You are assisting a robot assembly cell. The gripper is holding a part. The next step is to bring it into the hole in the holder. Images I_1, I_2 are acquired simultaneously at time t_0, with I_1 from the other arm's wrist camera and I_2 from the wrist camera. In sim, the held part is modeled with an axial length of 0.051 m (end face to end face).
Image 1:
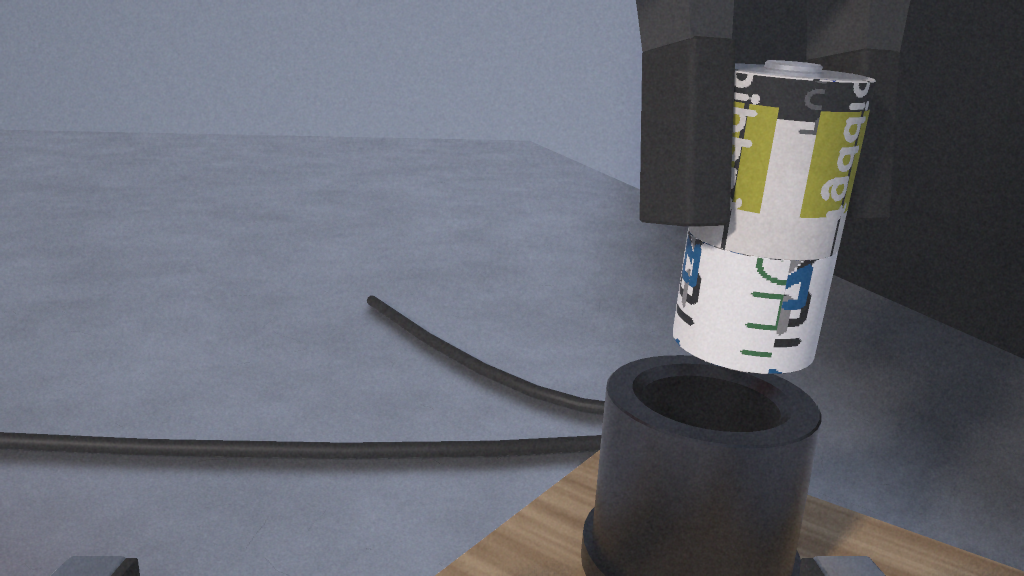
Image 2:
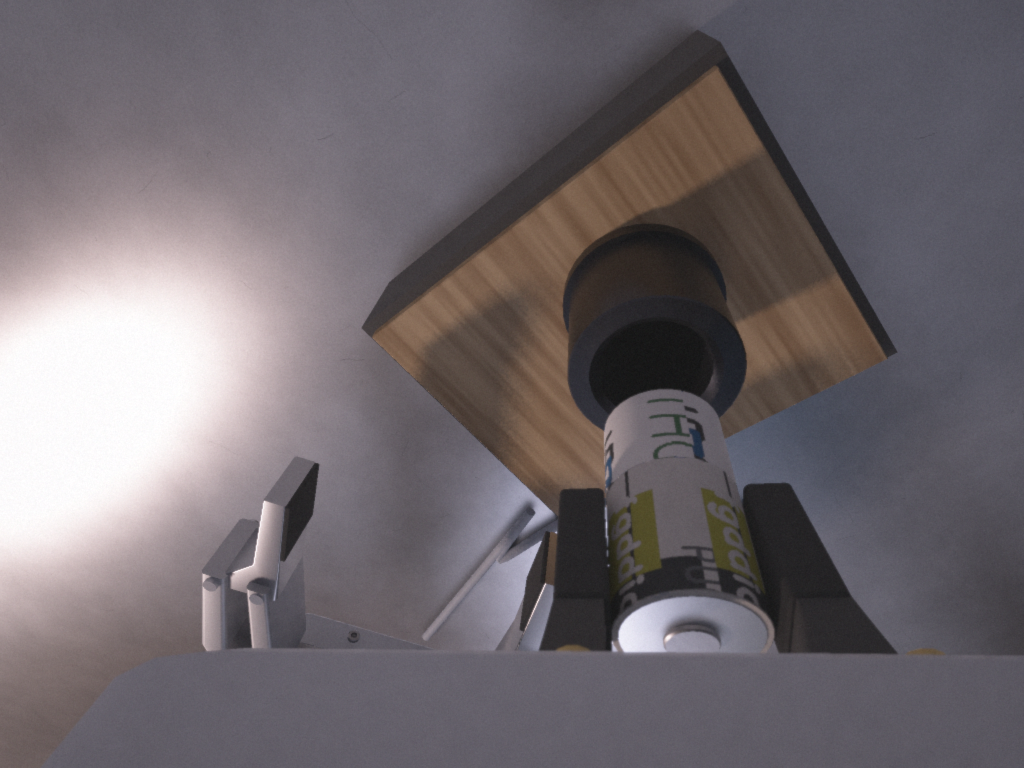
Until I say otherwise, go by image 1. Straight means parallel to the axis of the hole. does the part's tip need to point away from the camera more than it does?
no
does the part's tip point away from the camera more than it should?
yes
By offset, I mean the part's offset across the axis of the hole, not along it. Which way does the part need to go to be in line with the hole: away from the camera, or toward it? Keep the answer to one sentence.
It needs to go away from the camera.
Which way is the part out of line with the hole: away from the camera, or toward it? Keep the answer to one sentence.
It is out of line toward the camera.
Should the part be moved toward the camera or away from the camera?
away from the camera
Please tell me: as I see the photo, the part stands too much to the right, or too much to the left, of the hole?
Too much to the right
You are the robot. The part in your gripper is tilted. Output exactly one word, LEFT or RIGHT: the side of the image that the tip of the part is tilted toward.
LEFT
